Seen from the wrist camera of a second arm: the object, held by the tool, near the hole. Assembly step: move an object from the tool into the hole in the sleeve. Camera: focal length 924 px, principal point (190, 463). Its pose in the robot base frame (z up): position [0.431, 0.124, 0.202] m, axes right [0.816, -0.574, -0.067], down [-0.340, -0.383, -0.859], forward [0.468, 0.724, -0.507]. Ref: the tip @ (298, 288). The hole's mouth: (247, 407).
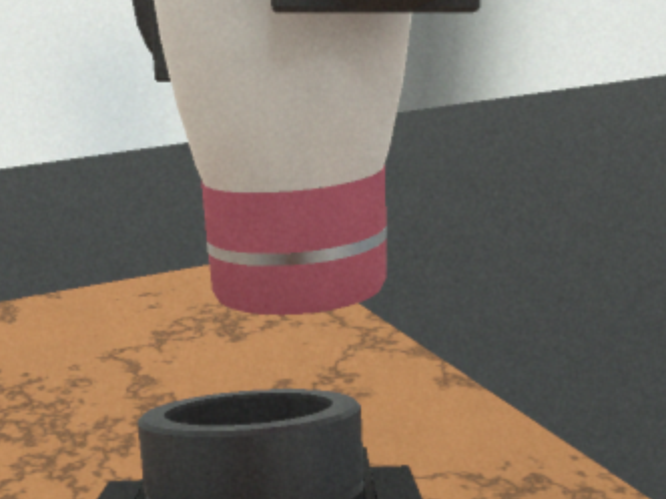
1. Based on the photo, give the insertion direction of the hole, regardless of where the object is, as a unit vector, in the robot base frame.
[-0.15, -0.25, -0.96]

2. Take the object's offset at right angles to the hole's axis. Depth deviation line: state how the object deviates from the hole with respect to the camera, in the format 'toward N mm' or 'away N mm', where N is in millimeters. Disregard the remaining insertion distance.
toward 8.8 mm

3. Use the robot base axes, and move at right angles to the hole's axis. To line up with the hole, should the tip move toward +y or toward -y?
+y

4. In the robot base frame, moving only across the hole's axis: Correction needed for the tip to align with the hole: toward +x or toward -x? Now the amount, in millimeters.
+x, 1.5 mm

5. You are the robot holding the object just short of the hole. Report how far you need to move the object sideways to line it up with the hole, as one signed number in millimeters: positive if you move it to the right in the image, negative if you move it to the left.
-4.8 mm

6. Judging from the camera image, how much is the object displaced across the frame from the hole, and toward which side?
4.8 mm toward the right

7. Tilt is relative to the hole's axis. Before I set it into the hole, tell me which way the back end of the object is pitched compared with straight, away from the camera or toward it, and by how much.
Toward the camera by 13°

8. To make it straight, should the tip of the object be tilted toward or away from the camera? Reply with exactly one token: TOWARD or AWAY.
TOWARD

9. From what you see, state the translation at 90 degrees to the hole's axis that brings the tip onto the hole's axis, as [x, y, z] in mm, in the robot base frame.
[1.5, 9.6, -2.7]

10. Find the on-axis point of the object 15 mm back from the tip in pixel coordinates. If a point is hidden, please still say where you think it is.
(287, 81)

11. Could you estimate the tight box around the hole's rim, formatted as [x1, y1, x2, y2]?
[168, 393, 328, 424]

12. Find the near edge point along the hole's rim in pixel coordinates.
(246, 423)

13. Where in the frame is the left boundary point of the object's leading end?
(216, 295)

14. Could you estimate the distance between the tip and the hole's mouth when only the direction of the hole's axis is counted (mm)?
10.7 mm

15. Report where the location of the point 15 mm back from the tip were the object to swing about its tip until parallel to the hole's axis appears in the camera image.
(286, 82)

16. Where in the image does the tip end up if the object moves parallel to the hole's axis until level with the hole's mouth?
(306, 423)
